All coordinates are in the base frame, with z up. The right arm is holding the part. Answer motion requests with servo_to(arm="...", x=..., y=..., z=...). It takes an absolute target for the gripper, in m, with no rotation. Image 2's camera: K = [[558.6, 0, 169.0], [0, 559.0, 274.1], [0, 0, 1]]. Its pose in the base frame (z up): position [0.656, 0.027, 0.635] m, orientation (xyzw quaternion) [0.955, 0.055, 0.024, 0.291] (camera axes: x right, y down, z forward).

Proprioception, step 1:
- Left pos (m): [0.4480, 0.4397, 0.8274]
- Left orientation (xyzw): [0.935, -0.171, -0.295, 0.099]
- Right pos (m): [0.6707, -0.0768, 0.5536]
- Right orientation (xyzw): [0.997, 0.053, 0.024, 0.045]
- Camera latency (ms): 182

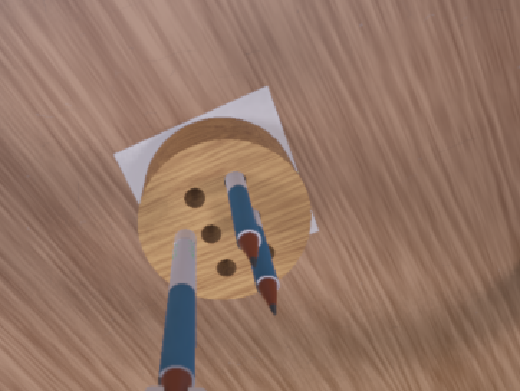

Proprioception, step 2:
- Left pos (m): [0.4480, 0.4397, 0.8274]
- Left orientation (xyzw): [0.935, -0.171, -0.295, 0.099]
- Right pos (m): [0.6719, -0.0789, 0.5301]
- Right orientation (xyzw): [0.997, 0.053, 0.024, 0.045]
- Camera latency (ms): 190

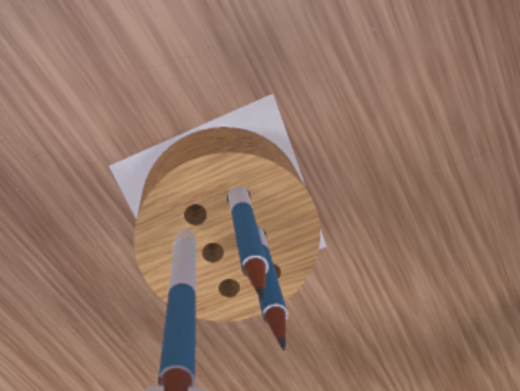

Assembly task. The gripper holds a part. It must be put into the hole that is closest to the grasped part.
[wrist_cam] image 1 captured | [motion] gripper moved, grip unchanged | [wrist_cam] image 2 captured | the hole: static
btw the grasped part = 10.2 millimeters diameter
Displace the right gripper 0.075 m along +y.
servo_to(arm="right", x=0.6719, y=-0.0039, z=0.5301)

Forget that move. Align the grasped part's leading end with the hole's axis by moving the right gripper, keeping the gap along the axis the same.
servo_to(arm="right", x=0.6767, y=-0.0769, z=0.5302)
